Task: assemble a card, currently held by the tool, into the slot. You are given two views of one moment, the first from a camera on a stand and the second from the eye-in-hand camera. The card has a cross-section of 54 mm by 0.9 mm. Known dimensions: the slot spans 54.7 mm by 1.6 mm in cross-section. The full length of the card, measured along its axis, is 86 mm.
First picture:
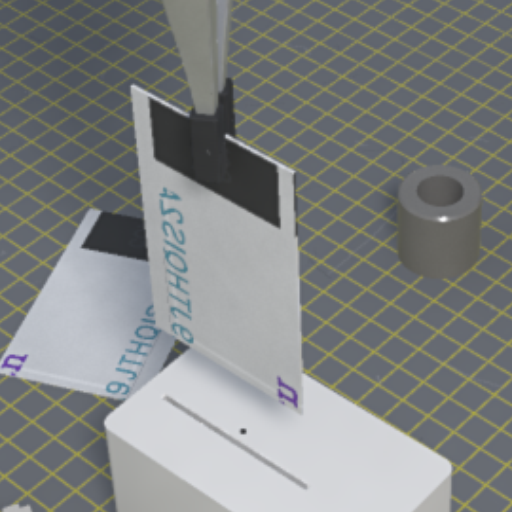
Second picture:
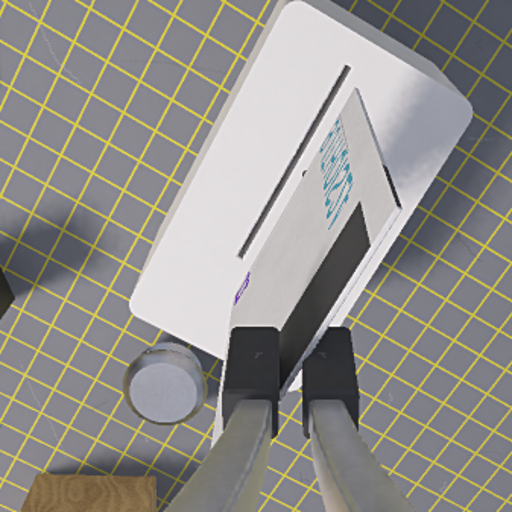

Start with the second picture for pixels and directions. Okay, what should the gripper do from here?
It's lined up and straight, so slide it straight in.

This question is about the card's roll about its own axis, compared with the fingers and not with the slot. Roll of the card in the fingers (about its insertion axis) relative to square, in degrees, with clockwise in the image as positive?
29°

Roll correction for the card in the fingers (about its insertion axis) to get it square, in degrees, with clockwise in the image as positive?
-29°
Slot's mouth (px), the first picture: (233, 440)
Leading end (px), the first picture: (227, 368)
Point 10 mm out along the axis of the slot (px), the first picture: (232, 416)
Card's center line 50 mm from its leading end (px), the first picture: (218, 234)
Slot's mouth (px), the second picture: (292, 166)
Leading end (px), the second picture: (292, 198)
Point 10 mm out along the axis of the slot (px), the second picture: (292, 176)
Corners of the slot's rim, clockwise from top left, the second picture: (344, 67), (350, 70), (244, 256), (238, 254)
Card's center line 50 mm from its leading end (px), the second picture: (293, 280)
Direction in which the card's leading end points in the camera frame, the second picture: [0.00, -0.43, 0.90]
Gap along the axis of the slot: 29.1 mm
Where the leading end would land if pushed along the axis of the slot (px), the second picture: (292, 165)
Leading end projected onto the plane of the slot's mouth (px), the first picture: (233, 439)
